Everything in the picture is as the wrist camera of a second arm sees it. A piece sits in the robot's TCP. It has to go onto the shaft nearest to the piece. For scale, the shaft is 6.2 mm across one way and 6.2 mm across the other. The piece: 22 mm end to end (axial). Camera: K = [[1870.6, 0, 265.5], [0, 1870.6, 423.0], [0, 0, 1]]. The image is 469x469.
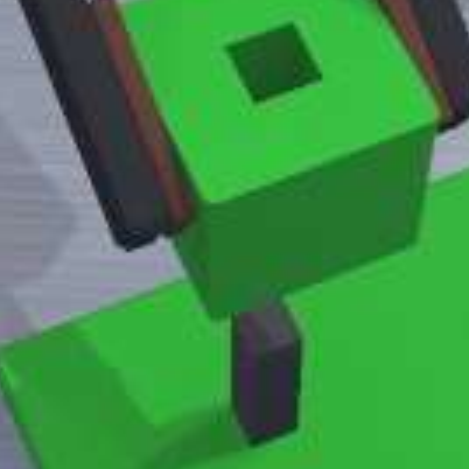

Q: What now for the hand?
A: It's lined up and straight, so guide it straight on.

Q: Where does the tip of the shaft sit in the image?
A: [267, 325]

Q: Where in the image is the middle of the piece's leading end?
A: [270, 193]

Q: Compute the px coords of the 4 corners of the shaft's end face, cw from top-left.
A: [230, 313], [280, 293], [303, 338], [253, 358]

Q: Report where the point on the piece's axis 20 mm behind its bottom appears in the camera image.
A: [273, 74]

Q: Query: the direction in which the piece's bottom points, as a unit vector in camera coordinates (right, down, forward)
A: [-0.01, 0.41, 0.91]

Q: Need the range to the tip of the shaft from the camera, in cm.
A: 20.8 cm

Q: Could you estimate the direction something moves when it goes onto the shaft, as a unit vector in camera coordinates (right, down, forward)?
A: [-0.01, 0.41, 0.91]

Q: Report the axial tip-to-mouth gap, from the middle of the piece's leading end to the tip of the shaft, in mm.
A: 27.9 mm

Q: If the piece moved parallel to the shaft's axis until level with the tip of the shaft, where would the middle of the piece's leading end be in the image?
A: [267, 325]
